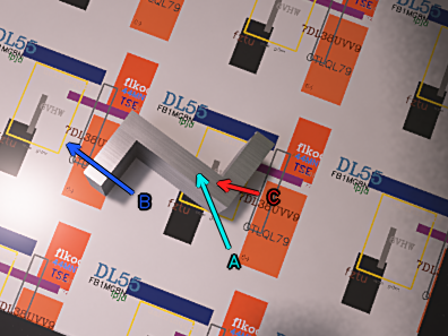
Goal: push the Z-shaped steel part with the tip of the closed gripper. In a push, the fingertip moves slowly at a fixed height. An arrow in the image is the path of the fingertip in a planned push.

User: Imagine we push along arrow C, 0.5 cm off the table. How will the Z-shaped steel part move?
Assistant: It slides along with almost no turn.
